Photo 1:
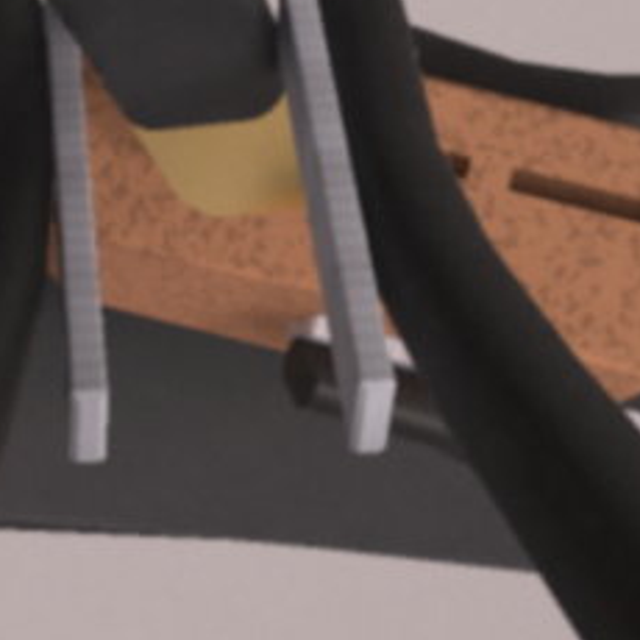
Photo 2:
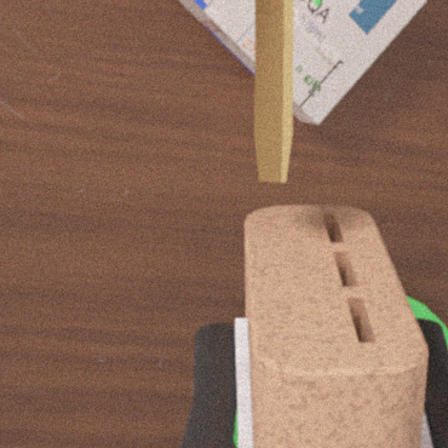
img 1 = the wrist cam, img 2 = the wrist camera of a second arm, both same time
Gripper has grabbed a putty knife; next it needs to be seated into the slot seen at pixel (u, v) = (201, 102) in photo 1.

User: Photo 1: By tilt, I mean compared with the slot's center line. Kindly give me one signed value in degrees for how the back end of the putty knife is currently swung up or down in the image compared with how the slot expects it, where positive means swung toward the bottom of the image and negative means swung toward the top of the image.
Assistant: -5°
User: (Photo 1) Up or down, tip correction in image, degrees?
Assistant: Up 5°
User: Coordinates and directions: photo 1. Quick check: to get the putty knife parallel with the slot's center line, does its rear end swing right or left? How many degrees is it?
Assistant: 15 degrees right
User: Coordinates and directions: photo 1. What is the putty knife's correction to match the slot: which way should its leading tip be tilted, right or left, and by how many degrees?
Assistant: Left, 15 degrees
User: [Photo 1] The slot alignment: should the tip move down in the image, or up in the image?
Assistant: up
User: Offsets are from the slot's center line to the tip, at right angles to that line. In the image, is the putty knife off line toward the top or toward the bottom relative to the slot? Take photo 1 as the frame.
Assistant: Toward the bottom
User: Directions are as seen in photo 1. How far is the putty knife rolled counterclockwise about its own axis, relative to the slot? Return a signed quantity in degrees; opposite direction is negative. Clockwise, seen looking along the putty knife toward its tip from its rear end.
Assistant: 16
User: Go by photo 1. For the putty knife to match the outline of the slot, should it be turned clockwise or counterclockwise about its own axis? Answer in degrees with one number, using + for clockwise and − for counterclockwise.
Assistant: 16
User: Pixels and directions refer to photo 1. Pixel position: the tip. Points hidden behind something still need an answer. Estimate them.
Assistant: (272, 207)
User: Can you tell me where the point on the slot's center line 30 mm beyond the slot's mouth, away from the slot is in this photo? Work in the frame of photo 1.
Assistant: (230, 18)
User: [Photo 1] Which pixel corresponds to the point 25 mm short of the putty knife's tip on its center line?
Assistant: (228, 125)
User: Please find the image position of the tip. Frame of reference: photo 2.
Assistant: (272, 181)
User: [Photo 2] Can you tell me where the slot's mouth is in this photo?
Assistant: (332, 227)
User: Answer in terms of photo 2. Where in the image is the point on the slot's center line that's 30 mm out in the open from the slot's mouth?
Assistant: (337, 65)
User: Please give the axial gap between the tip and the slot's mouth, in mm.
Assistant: 11.8
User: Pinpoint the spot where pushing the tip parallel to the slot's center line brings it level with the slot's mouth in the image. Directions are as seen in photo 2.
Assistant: (272, 245)
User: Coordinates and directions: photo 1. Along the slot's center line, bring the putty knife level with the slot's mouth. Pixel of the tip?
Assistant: (258, 231)
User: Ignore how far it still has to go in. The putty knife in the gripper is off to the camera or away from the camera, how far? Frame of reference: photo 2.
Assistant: To the camera, 9.7 mm.
